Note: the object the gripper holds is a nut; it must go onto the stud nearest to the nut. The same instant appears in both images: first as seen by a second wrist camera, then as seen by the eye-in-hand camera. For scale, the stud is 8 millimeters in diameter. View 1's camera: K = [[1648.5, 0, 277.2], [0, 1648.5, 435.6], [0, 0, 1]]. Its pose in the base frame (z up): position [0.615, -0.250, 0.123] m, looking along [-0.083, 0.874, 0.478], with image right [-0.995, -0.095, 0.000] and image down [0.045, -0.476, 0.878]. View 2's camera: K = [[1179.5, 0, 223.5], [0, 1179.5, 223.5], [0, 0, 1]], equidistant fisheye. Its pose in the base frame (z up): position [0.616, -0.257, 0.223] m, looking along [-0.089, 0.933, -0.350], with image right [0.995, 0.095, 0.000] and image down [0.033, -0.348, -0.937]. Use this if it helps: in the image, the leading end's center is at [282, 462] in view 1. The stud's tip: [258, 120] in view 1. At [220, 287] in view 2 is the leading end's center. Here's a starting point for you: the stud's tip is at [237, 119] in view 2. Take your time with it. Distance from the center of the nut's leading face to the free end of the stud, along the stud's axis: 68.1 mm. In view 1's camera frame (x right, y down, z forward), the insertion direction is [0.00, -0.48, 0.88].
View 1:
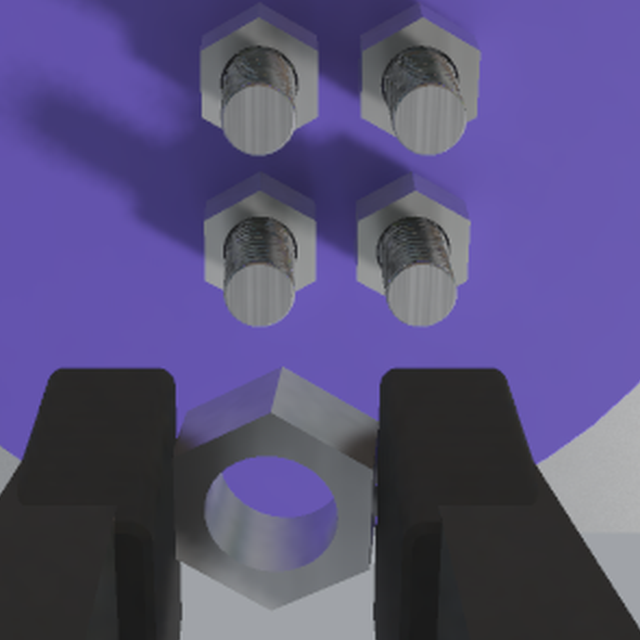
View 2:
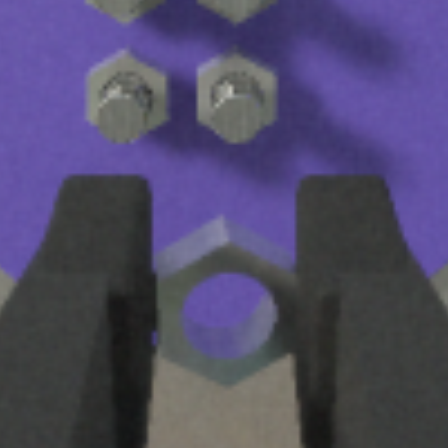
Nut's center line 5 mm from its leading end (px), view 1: [274, 500]
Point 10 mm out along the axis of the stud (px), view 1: [257, 152]
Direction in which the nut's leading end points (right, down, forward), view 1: [0.11, -0.47, 0.87]
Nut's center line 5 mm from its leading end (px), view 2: [226, 308]
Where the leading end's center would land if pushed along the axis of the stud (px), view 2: [221, 106]
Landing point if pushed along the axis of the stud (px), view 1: [280, 139]

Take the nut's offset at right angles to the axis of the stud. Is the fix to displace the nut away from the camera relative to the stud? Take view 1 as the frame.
No

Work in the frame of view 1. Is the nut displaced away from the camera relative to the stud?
Yes

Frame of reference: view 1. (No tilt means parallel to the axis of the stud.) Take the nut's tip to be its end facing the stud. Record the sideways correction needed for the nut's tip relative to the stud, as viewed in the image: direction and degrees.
Left, 6.5°

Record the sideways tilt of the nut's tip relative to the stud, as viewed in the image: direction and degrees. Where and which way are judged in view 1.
Right, 6.5°
